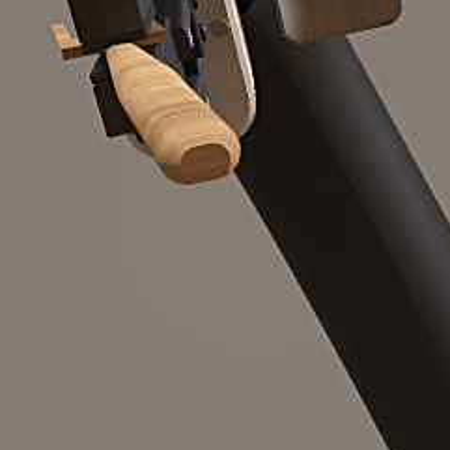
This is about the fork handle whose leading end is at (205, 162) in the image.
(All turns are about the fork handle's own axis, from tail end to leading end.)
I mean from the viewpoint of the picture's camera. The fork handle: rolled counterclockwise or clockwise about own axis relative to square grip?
clockwise
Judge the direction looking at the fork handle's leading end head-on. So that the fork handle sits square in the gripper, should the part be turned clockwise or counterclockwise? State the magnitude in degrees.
5° counterclockwise
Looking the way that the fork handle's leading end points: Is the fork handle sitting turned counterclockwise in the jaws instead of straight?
yes
